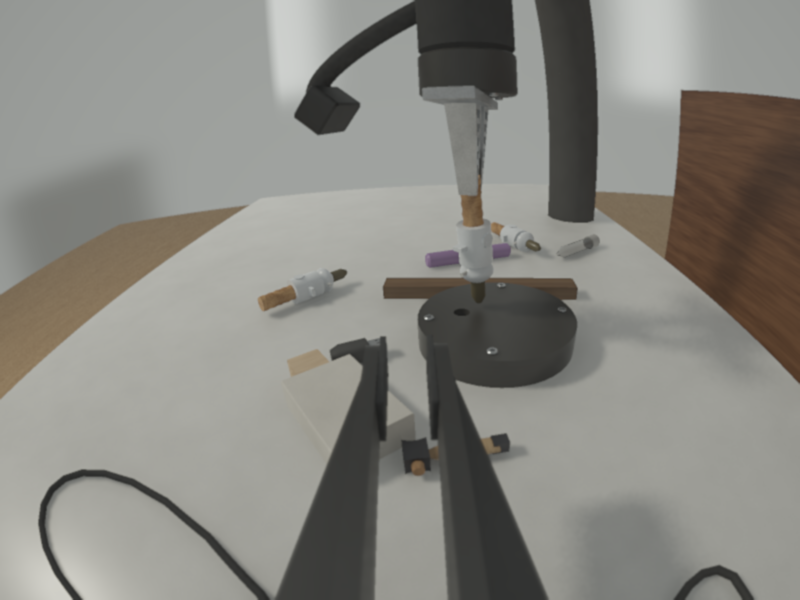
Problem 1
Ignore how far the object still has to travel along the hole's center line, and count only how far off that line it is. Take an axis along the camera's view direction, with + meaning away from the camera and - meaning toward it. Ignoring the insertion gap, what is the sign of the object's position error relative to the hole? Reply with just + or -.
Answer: +
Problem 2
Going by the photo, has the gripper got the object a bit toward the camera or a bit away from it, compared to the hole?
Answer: A bit away from the camera, 8 mm.
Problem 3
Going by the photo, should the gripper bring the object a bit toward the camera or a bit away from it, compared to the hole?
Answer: A bit toward the camera, 8 mm.
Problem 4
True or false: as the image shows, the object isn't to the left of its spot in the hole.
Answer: True
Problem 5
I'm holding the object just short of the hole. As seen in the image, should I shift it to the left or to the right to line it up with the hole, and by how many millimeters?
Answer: To the left, 11 mm
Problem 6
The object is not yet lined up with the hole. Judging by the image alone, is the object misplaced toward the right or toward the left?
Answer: Toward the right
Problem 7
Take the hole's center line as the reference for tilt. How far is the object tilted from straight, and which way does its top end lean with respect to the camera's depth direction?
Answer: 4 degrees, top end toward the camera
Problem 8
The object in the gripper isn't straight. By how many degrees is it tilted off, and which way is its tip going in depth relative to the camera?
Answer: 4°, tip away from the camera
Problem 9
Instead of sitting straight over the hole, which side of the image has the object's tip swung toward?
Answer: Right
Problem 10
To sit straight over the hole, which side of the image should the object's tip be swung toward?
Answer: Left
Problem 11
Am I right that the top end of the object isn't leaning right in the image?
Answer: Yes
